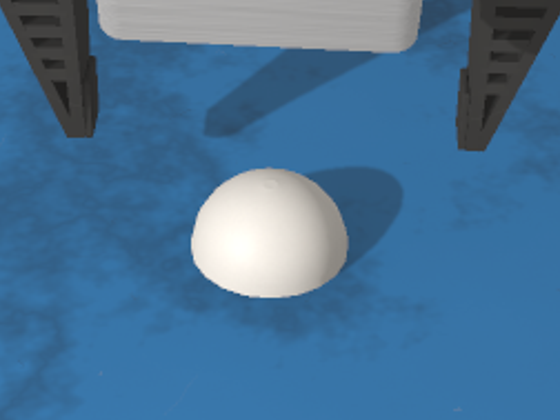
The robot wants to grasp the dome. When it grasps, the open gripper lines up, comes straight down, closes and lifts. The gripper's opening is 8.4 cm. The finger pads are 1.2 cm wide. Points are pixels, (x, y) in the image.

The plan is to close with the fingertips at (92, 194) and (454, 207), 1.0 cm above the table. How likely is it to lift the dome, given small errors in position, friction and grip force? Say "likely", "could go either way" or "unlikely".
could go either way
